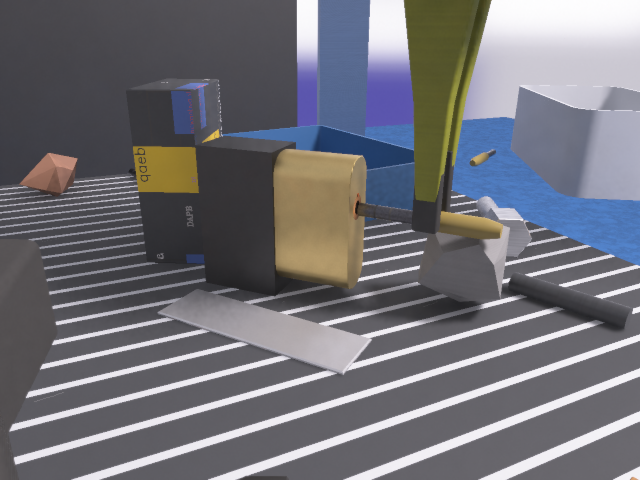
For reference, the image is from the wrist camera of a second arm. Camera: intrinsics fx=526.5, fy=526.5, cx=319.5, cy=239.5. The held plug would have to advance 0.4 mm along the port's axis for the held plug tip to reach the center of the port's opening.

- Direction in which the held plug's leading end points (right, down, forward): [-0.89, -0.17, 0.43]
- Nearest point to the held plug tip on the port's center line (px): (357, 207)
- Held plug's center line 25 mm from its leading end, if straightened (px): (409, 215)
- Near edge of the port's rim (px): (355, 207)
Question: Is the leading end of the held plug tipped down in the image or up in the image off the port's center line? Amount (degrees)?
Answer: 1° up
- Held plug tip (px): (358, 209)
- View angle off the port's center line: 74°
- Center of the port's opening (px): (357, 207)
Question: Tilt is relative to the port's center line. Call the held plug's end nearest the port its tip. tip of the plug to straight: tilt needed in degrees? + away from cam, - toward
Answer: -6°
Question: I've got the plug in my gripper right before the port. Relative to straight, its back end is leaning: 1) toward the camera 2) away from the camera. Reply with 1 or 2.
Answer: 1
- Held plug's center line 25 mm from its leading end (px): (408, 216)
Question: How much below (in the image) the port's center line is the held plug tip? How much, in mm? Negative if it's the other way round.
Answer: 0.6
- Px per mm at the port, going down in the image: 2.1
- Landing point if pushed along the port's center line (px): (357, 208)
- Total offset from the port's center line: 1.0 mm
